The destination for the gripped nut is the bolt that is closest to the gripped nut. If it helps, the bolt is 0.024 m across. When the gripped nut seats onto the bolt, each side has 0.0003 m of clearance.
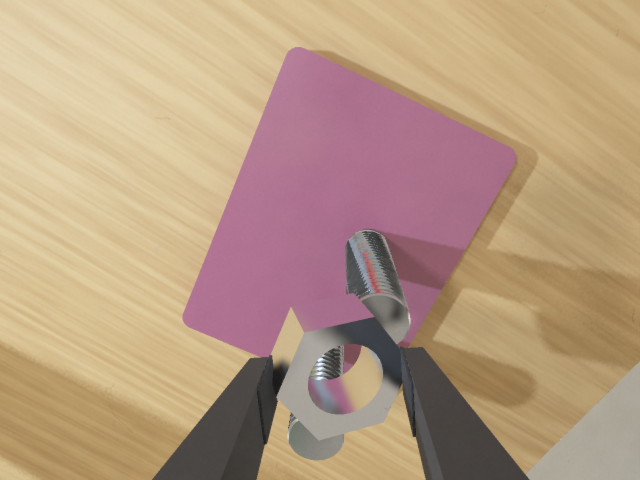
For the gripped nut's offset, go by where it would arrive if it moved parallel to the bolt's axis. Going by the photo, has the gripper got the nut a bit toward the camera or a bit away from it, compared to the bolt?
A bit away from the camera, 4 mm.
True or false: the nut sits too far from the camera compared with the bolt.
True
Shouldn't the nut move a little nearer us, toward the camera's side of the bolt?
Yes
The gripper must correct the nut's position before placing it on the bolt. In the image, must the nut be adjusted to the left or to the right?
To the right
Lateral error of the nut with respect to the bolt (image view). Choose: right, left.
Left
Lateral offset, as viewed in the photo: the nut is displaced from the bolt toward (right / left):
Left
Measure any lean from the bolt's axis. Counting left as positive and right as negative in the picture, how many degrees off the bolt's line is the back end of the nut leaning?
-17°
